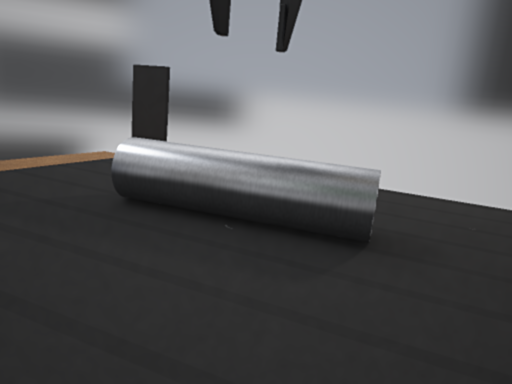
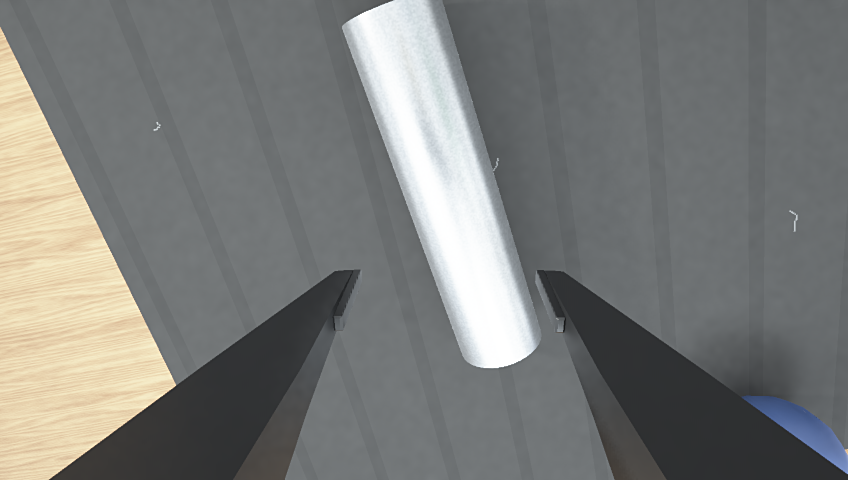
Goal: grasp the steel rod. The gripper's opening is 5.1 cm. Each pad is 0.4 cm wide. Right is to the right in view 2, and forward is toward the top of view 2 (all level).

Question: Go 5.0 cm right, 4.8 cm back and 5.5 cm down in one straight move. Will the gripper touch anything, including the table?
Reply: No.
